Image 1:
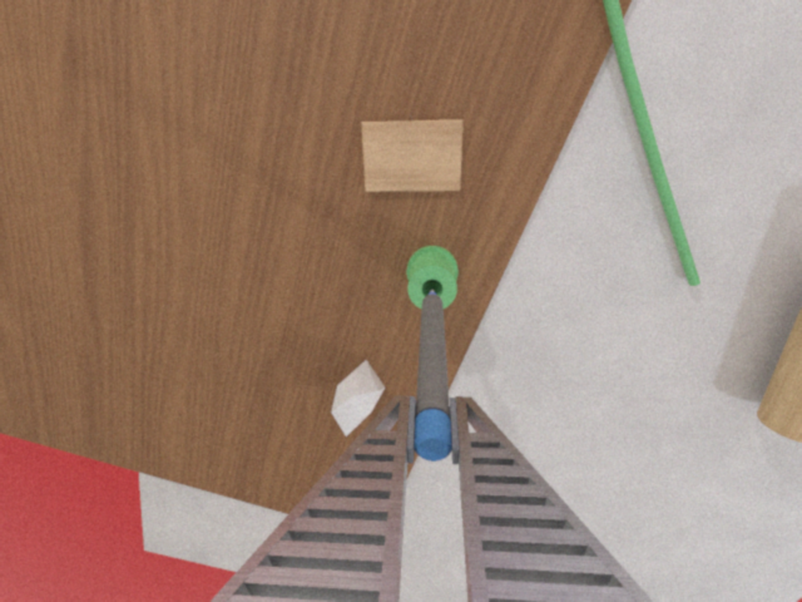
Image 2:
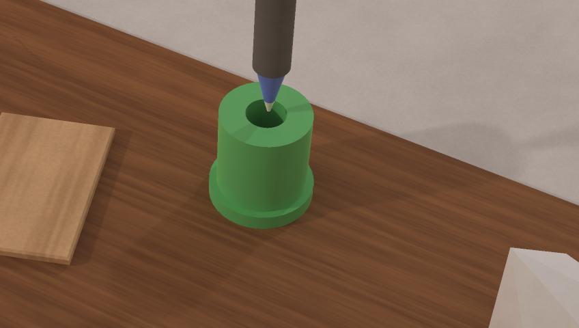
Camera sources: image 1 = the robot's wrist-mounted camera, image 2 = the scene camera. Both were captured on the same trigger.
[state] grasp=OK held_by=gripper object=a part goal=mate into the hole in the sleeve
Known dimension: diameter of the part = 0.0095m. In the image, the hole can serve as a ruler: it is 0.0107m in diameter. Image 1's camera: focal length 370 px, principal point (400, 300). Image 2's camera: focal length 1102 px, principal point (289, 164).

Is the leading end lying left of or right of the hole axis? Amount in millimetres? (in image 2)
Right, 1 mm
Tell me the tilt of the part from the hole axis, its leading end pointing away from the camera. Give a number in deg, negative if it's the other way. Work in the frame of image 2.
0
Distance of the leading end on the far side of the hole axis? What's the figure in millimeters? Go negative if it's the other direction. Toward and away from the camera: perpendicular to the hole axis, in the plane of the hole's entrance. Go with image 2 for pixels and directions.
0
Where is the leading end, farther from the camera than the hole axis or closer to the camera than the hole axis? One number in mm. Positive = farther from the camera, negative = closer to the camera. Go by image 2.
0
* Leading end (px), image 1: (432, 291)
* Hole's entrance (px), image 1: (432, 289)
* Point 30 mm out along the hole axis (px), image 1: (432, 316)
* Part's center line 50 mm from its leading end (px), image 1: (432, 342)
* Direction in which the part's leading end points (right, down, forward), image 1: [0.08, -0.41, 0.91]
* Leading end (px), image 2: (268, 110)
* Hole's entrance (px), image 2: (266, 113)
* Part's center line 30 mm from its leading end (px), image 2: (274, 16)
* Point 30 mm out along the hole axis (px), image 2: (272, 20)
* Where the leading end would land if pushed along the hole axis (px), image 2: (268, 113)
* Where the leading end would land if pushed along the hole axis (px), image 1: (432, 290)
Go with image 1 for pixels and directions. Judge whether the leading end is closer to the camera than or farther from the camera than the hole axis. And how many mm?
Farther, 1 mm
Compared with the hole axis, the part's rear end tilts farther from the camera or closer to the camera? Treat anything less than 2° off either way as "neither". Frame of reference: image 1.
neither
